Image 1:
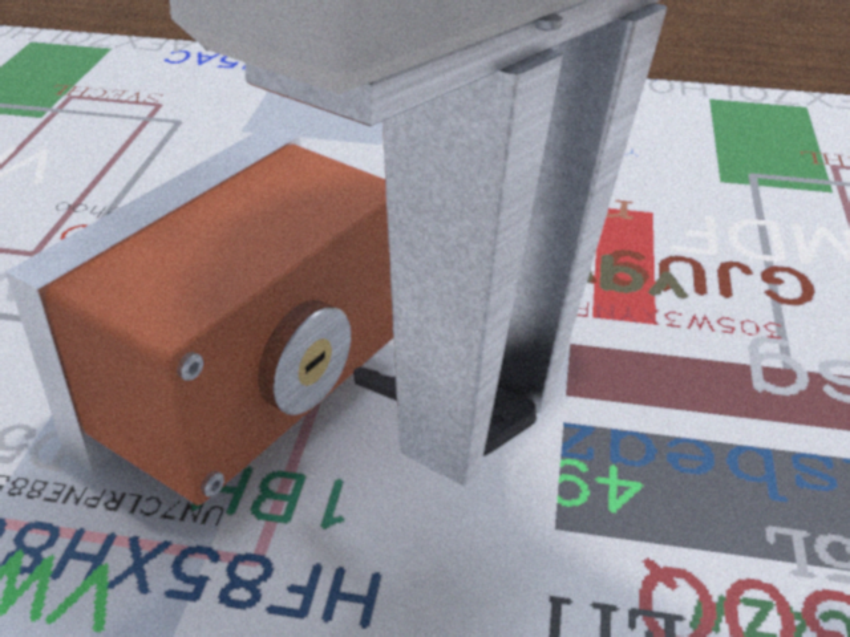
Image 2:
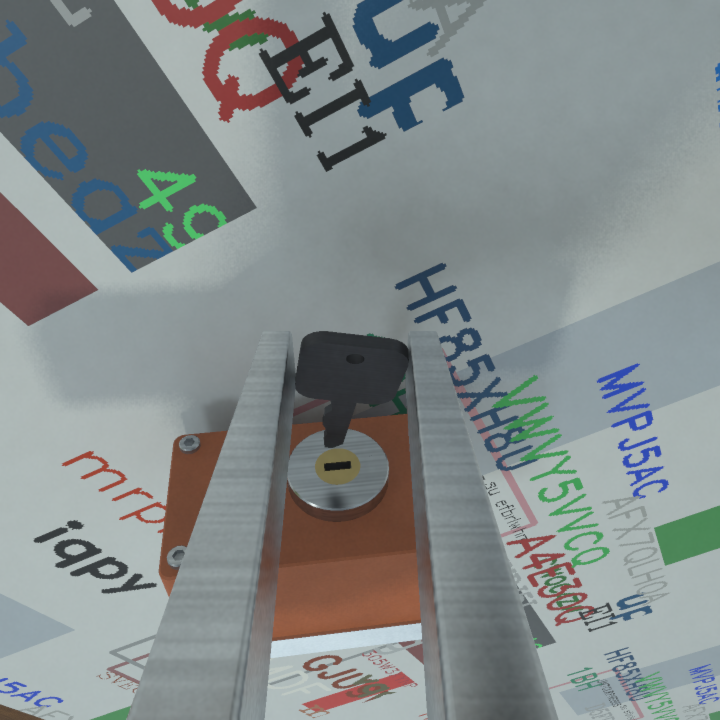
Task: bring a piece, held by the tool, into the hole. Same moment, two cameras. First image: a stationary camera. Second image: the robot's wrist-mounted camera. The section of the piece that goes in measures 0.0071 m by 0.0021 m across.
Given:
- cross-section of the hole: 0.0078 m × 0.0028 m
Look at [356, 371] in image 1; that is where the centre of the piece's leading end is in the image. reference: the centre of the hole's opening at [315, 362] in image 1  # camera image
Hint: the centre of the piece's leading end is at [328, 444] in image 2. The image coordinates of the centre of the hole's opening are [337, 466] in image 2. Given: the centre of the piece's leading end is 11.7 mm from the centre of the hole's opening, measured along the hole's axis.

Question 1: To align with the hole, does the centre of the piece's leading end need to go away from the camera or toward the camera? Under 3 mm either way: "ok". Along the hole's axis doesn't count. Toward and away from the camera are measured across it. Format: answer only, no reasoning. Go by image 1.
ok
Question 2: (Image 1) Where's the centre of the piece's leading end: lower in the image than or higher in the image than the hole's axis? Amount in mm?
Higher, 2.6 mm
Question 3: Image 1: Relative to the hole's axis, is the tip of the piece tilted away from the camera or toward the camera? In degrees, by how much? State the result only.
Away, 17 deg
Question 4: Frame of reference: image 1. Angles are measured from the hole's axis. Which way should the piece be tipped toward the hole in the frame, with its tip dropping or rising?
rising
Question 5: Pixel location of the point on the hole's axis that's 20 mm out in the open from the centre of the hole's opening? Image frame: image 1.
[377, 394]
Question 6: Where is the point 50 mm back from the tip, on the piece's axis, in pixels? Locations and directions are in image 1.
[510, 432]
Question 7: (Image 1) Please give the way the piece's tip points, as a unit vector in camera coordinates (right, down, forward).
[-0.70, -0.22, 0.67]
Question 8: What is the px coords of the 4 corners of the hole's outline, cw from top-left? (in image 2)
[323, 463], [350, 460], [351, 468], [324, 471]
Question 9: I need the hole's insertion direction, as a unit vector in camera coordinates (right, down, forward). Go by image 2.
[0.00, 0.73, 0.68]
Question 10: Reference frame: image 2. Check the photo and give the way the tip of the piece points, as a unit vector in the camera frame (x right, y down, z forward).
[-0.17, 0.54, 0.83]
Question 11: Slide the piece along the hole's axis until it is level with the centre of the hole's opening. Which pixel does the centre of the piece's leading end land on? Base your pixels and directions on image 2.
[330, 470]
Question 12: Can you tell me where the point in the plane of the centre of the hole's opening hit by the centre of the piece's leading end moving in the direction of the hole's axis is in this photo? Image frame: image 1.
[320, 353]
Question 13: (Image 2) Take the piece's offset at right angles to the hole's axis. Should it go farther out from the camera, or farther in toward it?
Farther out from the camera, 1.5 mm.
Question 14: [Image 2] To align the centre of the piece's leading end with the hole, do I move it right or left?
Right
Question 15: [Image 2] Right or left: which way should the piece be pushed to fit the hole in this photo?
It should be pushed to the right.
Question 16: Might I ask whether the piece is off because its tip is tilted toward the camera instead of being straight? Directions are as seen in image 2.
No
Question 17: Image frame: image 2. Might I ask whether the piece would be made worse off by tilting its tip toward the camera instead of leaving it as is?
No
